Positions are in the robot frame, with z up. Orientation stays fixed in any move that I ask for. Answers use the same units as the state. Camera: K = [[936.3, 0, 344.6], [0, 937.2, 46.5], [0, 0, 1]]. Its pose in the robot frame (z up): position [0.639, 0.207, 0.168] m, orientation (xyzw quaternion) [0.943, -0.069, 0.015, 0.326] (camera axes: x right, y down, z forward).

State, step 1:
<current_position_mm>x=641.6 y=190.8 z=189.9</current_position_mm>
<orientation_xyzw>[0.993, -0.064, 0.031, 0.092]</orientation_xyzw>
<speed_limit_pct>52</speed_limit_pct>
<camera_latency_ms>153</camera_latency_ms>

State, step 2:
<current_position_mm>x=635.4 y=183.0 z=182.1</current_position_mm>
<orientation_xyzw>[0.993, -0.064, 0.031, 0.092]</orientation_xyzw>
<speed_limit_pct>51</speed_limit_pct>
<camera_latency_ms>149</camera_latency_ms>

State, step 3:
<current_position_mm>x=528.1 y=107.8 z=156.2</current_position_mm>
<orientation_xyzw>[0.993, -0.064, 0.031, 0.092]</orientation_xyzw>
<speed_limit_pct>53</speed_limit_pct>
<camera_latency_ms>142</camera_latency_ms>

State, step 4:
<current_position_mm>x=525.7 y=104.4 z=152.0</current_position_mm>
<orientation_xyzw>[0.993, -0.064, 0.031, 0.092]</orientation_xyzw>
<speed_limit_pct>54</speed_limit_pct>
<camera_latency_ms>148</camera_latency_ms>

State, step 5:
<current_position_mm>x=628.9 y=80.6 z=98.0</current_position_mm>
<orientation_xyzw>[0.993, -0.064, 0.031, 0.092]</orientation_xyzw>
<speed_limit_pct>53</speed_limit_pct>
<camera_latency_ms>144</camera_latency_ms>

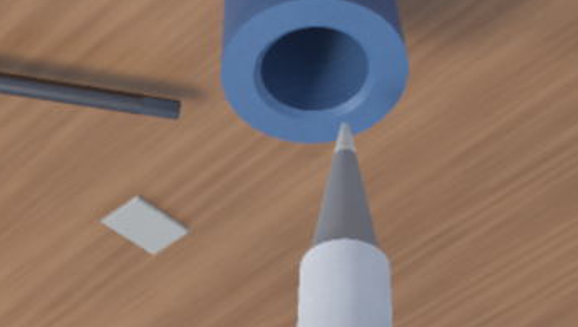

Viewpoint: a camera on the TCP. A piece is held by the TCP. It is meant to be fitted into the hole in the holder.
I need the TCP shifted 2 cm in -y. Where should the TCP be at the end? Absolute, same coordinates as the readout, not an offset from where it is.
x=628.9 y=60.6 z=98.0
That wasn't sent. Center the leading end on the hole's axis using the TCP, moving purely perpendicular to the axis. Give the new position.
x=624.1 y=85.2 z=98.0
